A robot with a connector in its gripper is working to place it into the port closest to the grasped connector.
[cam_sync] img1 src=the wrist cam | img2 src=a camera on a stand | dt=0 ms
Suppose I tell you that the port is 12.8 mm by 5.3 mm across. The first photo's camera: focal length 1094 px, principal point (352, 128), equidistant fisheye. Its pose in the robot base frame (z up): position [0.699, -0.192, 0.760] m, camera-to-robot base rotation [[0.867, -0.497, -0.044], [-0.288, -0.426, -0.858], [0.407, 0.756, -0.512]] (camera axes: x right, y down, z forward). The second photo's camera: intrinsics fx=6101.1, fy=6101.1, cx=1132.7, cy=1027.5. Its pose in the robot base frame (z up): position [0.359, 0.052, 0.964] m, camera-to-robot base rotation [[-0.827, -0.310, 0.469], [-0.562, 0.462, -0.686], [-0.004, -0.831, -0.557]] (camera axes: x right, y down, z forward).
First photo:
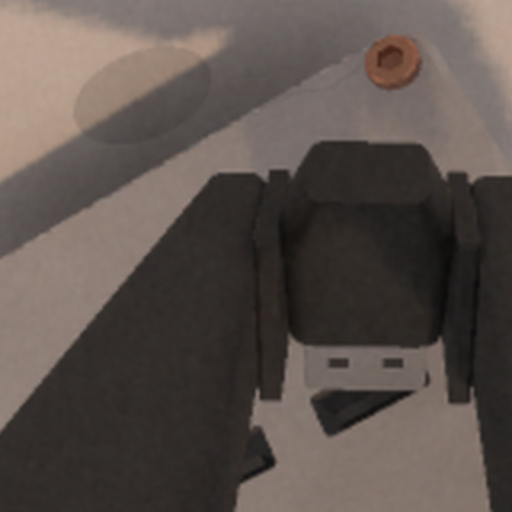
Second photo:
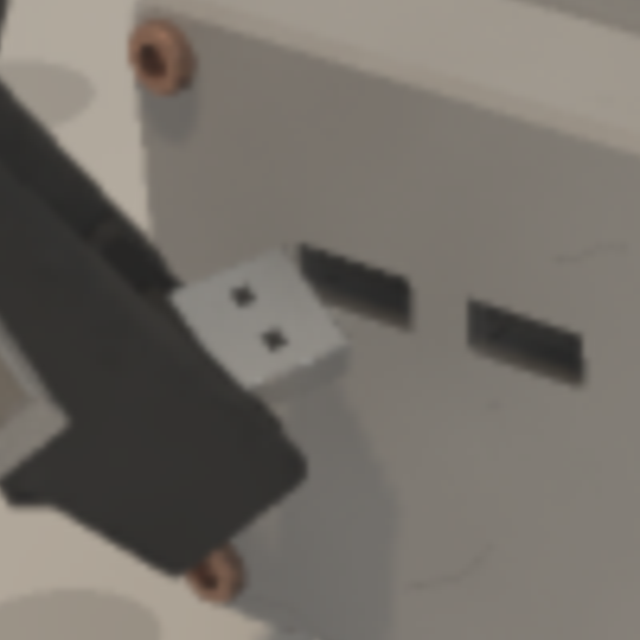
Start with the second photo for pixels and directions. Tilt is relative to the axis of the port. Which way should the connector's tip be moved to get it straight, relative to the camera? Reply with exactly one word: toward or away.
away
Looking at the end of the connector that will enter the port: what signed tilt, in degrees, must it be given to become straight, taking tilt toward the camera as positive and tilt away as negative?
-22.2°
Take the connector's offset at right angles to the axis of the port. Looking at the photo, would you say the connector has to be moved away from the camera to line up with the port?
No
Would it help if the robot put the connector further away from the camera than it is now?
No
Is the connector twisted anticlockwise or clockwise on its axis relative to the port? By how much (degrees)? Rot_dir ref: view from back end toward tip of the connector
23.9° clockwise
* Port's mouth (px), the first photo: (369, 390)
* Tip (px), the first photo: (365, 372)
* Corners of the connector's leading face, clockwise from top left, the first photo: (307, 352), (423, 353), (424, 391), (306, 390)
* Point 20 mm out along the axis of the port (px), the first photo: (308, 343)
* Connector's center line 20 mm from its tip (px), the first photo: (367, 258)
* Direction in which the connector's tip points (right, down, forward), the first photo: [0.00, 0.68, 0.74]
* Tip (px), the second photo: (316, 308)
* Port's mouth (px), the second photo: (355, 287)
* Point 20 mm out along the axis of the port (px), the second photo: (201, 377)
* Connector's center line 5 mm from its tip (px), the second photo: (265, 330)
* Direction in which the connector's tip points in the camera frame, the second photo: [0.82, -0.42, 0.38]
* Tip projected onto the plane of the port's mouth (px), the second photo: (346, 291)
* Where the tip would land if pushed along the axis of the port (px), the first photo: (375, 380)
